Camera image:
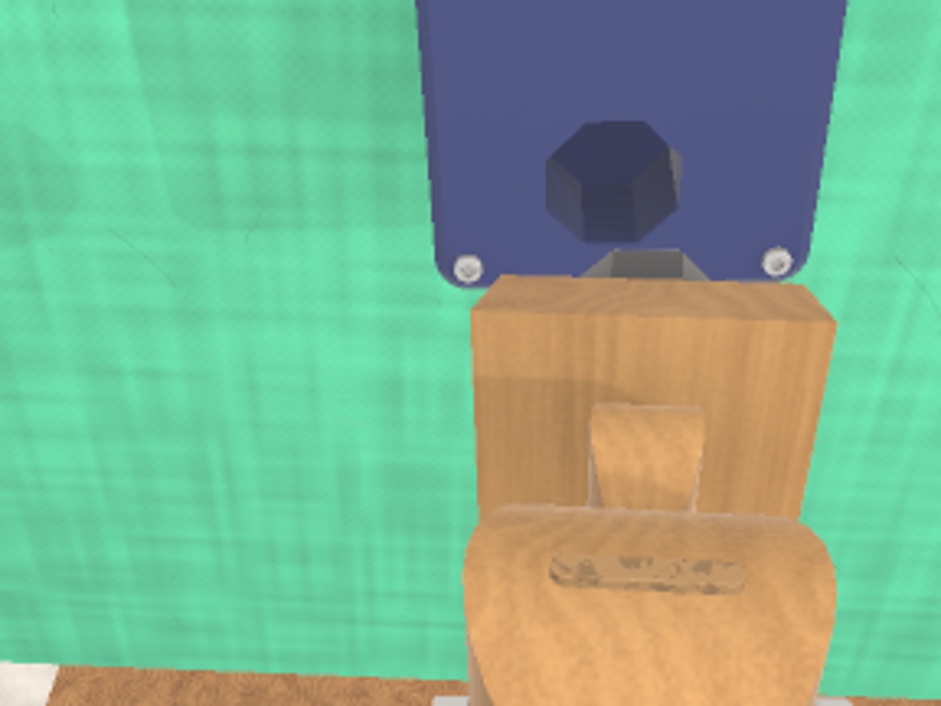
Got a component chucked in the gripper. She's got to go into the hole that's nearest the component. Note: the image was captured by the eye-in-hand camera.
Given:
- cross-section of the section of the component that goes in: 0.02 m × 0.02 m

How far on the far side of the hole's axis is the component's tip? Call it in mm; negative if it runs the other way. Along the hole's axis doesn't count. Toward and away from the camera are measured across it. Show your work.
Tip at (642, 315), hole at (612, 184)
Gap along the axis ≈ 42.4 mm
Pushed straight in, it lands at (625, 155)
Its miss has a component of 27.4 px toward the camera
Scale that way ≈ 6.08 px/mm
Offset = 27.4 / 6.08 = 4.5 mm
So: -4.5

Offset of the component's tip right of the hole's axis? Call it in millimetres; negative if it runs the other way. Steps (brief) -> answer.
Tip at (642, 315), hole at (612, 184)
Gap along the axis ≈ 42.4 mm
Pushed straight in, it lands at (625, 155)
Its miss has a component of 15.3 px right
Scale that way ≈ 6.71 px/mm
Offset = 15.3 / 6.71 = 2.3 mm
So: 2.3

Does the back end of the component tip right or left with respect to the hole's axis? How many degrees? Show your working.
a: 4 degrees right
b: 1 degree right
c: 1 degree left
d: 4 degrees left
Tip at (642, 315)
50 mm back along its center line: (636, 607)
If it were straight, that would be at (673, 602)
The difference has a component of 37.0 px left
At about 10.22 px/mm, that's 37.0 / 10.22 = 3.6 mm
Its back end leans asin(3.6 / 50) = 4° that way, so its tip points right
So: d

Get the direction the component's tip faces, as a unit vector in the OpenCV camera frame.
[0.10, -0.71, 0.70]

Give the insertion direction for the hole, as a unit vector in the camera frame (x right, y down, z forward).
[0.03, -0.69, 0.72]
